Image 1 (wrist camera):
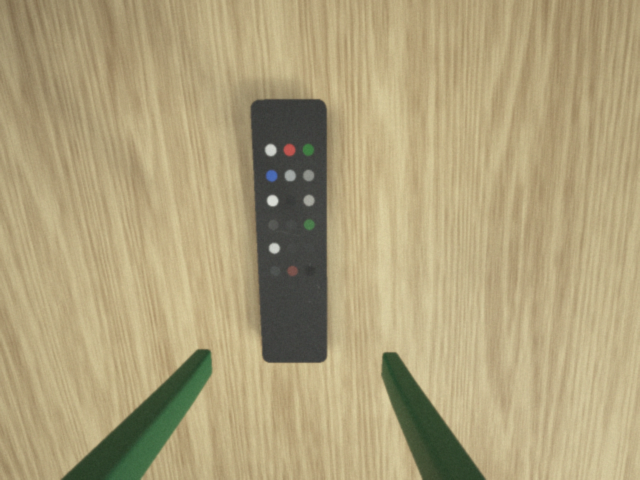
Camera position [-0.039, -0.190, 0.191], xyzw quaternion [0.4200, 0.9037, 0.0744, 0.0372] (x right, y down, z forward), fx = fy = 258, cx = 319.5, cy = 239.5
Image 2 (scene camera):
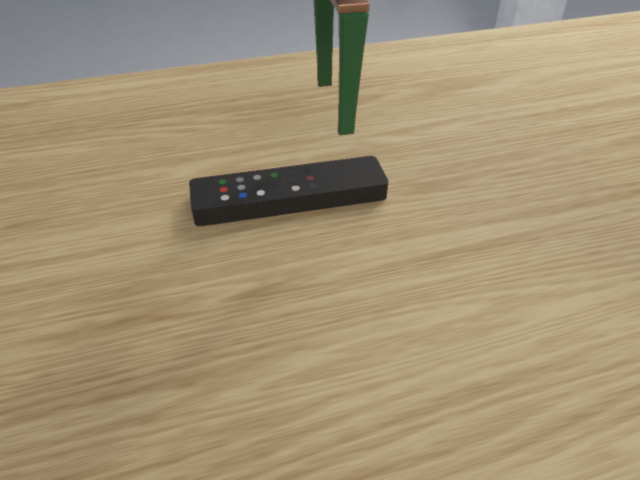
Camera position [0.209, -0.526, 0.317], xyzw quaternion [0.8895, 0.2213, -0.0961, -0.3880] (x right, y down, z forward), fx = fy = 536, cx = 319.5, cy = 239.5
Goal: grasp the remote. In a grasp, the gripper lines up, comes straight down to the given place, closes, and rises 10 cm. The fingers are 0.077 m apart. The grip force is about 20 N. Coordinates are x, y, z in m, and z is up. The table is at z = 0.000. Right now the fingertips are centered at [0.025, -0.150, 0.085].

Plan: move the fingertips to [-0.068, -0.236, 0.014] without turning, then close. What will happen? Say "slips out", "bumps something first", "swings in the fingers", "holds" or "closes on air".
holds

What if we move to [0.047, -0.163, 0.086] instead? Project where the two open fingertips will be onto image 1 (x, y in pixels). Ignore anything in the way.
[161, 380] and [329, 383]

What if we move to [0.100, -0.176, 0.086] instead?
[75, 440] and [235, 443]

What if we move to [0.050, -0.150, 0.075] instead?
[191, 383] and [344, 386]

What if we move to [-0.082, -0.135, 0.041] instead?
[374, 201] and [508, 203]

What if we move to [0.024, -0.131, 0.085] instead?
[246, 384] and [413, 387]

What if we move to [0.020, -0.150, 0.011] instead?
[257, 294] and [362, 295]

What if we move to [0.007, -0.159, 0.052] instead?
[242, 295] and [378, 297]

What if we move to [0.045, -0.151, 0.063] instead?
[206, 361] and [347, 363]
